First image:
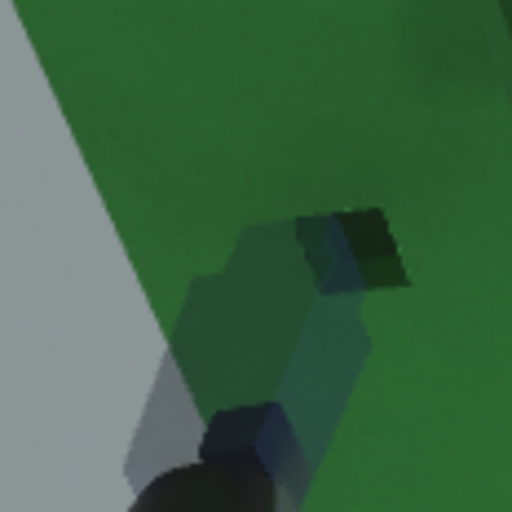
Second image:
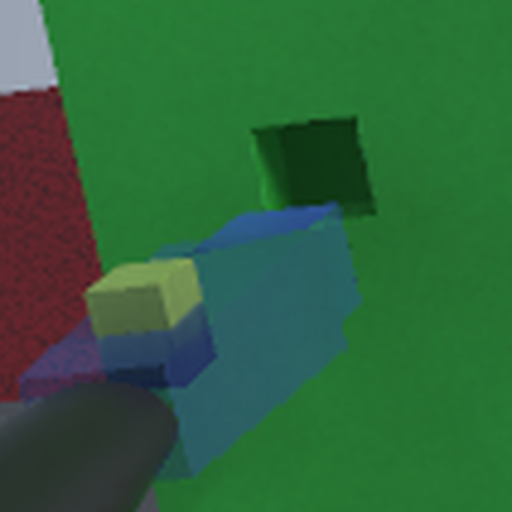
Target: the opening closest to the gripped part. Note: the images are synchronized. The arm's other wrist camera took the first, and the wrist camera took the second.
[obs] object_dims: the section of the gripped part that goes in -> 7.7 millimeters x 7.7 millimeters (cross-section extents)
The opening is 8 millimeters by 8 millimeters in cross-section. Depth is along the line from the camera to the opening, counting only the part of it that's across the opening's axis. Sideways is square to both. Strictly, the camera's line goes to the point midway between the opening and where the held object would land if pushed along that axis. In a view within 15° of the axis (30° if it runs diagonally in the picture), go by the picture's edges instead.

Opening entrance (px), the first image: (351, 252)
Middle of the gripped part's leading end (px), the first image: (306, 255)
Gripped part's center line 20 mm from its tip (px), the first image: (250, 395)
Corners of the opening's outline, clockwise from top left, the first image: (291, 218), (381, 208), (409, 284), (321, 294)
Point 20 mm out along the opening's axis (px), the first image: (282, 388)
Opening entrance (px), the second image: (313, 174)
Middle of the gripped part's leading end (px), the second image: (302, 256)
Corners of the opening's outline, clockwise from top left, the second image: (250, 130), (354, 118), (375, 218), (272, 229)
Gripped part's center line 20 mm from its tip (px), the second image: (189, 355)
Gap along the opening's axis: 0.007 m
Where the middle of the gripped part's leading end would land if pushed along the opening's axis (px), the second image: (329, 227)
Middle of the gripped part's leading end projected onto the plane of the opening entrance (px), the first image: (330, 211)
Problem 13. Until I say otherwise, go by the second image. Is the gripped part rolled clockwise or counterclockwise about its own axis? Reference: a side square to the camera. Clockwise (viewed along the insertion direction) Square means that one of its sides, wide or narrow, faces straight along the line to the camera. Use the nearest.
Clockwise
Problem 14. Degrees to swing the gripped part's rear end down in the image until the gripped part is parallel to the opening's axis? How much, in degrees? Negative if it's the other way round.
0
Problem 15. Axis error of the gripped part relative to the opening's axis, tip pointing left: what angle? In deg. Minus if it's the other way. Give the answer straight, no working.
-4
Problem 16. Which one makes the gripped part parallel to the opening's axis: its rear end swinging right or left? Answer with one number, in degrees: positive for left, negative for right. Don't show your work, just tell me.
-4
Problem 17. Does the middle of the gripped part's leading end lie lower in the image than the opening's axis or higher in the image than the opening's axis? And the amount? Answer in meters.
0.004 m lower
